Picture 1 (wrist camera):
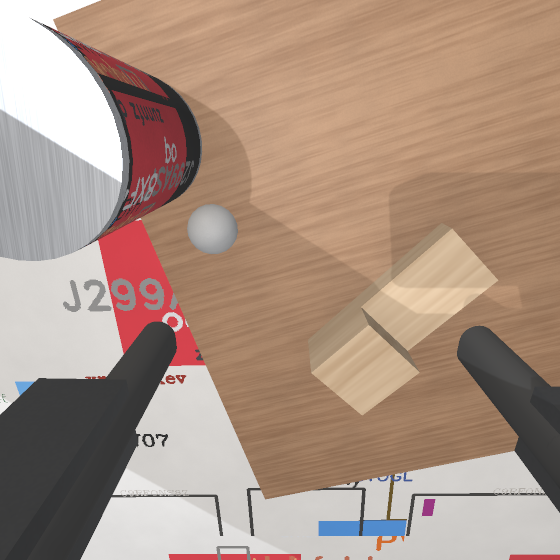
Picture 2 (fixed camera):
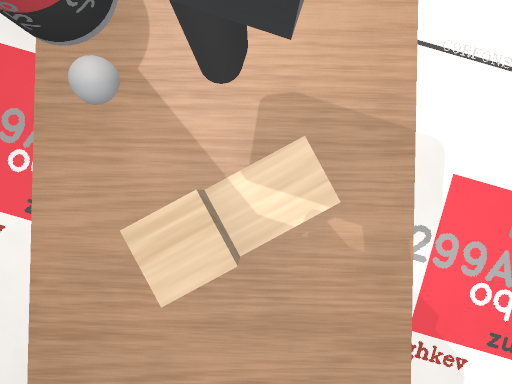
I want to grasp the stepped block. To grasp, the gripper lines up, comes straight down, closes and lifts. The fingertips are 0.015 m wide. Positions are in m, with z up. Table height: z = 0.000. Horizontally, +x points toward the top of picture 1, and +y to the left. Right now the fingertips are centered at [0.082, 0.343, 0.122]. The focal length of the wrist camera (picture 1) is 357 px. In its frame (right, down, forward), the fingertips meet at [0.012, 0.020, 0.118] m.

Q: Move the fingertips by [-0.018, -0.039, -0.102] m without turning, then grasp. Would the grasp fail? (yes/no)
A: yes

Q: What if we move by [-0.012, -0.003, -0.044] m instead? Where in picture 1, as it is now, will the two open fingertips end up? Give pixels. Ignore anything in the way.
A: [214, 312] and [415, 315]

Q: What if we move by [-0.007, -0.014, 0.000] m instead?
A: [221, 356] and [495, 360]
